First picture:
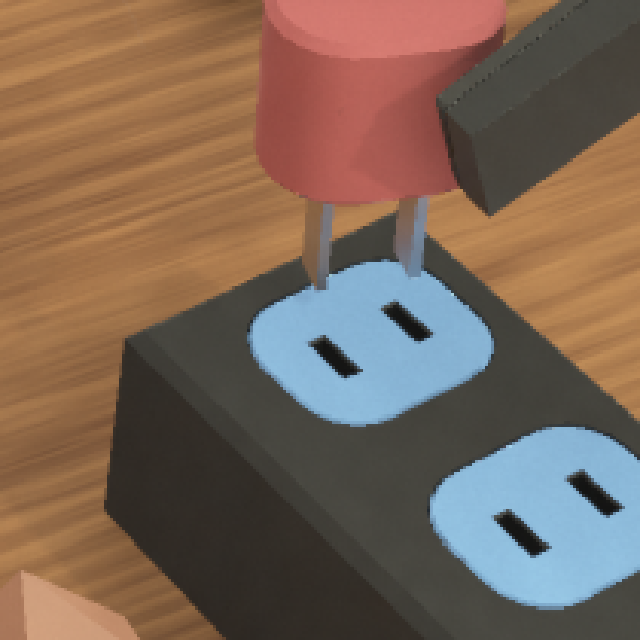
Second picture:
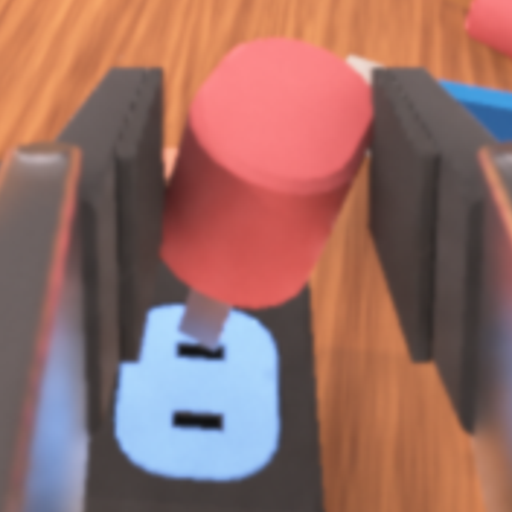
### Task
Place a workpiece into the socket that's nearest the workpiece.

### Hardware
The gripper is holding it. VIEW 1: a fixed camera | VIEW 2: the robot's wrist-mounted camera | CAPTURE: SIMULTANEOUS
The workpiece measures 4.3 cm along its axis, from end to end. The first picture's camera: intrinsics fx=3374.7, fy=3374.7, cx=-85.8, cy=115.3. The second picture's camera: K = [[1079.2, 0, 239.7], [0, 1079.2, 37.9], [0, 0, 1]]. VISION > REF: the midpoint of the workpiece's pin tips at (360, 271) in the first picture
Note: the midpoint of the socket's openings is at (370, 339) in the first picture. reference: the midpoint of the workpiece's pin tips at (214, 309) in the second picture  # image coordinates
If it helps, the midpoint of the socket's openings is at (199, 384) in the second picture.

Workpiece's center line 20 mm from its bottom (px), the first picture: (372, 146)
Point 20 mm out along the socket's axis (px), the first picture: (391, 230)
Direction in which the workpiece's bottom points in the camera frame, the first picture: [0.00, 0.83, 0.56]
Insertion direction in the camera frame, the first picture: [-0.05, 0.75, 0.66]
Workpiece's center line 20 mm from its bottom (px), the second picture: (247, 221)
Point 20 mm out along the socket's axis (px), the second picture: (213, 300)
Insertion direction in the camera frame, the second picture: [-0.12, 0.80, 0.58]
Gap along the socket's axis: 13.7 mm
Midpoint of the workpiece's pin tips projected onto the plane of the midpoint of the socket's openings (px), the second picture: (205, 365)
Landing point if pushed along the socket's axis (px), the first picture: (346, 345)
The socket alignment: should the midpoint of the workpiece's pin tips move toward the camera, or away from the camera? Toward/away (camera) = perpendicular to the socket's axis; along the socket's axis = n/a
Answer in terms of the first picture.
Away
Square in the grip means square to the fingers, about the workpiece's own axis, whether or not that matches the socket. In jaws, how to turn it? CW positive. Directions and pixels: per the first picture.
-23°
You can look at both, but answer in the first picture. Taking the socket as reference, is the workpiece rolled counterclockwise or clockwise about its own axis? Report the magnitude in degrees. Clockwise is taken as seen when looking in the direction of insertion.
23° clockwise
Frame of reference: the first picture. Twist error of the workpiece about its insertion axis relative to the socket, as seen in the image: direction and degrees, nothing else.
clockwise 23°
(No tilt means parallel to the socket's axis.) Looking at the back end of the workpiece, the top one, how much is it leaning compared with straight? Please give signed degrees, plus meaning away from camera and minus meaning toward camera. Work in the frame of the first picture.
+6°
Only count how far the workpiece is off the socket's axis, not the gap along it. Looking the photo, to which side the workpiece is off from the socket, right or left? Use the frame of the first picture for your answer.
Left
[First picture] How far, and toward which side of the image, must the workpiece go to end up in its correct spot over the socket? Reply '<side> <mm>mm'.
right 3.0mm
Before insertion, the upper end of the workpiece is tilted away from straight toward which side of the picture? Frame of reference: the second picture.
Right
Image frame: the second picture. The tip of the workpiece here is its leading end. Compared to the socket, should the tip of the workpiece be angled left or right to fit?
Right.
